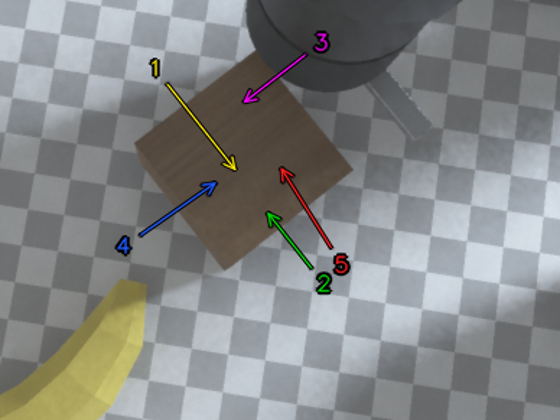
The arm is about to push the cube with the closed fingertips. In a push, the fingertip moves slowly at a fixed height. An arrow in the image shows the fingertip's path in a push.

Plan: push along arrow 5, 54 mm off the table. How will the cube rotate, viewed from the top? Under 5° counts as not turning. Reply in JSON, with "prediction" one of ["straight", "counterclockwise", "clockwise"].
{"prediction": "counterclockwise"}
